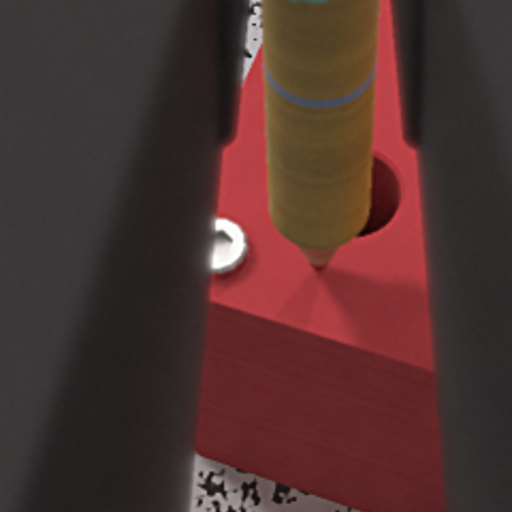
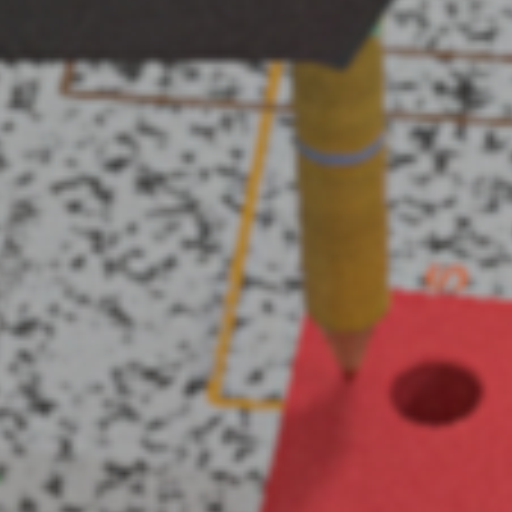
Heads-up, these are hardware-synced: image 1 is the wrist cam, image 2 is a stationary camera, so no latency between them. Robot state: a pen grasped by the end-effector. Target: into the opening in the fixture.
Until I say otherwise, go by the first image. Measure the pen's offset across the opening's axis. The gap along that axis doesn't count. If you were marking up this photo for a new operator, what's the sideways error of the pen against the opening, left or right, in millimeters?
Left, 4 mm

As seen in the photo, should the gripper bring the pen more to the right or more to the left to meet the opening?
It should bring it more to the right.

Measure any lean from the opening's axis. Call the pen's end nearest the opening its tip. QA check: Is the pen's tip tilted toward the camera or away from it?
The tip is tilted 2° away from the camera.

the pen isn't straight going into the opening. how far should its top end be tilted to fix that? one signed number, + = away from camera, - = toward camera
+2°

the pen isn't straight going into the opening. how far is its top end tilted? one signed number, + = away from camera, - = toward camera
-2°

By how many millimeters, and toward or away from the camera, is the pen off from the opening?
9 mm toward the camera.

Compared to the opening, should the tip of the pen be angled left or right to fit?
Right.
